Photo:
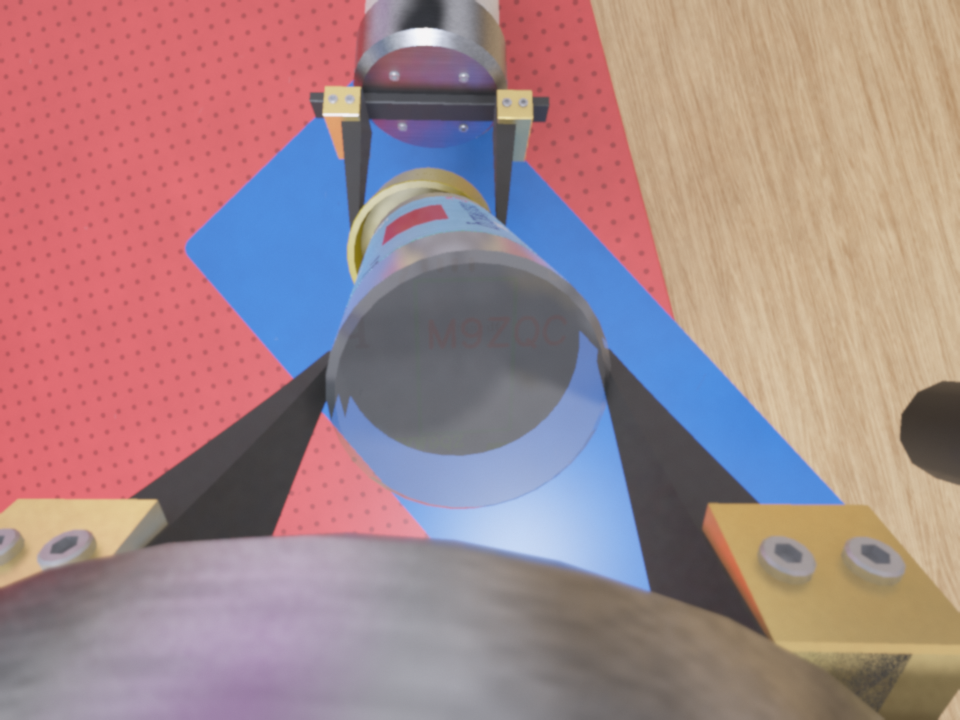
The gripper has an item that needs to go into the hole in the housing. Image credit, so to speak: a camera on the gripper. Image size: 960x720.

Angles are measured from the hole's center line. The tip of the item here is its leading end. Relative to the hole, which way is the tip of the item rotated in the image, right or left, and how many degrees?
Left, 4.8 degrees

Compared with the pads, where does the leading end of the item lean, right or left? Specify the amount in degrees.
9.9 degrees left

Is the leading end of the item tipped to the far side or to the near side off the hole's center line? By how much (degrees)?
4.4 degrees to the far side

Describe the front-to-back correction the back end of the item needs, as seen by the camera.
Leaning away from the camera

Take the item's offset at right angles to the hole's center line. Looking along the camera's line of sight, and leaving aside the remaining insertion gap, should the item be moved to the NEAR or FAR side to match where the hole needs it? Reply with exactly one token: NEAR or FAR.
FAR

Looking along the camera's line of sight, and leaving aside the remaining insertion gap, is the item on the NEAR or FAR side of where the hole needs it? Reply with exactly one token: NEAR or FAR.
NEAR
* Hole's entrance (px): [424, 260]
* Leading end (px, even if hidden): [439, 266]
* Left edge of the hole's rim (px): [354, 245]
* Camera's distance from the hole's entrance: 23.0 cm
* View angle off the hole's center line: 15.8 degrees
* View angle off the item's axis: 13.0 degrees
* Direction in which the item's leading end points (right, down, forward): [-0.13, -0.39, 0.91]
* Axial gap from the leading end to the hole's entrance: 10.7 mm
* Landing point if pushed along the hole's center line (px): [440, 259]
